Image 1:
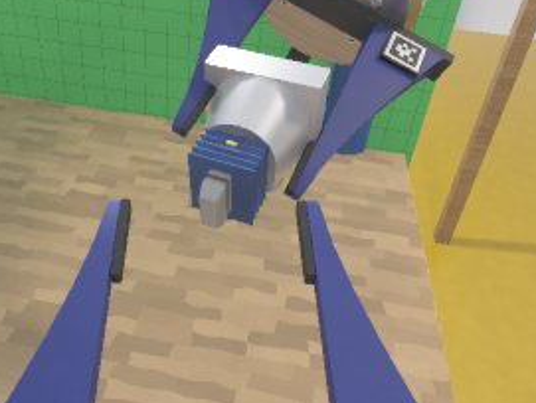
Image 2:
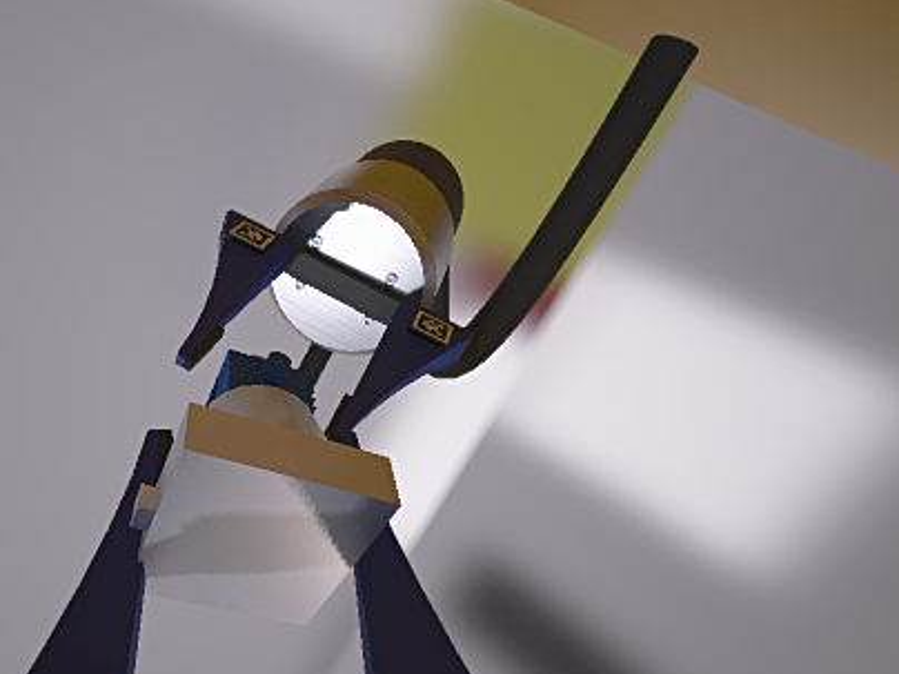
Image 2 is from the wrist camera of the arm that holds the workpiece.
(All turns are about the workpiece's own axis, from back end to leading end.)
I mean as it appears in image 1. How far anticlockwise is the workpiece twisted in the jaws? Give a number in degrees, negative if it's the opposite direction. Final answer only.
20

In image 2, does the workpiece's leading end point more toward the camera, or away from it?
away

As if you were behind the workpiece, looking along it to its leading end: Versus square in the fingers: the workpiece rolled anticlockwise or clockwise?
clockwise
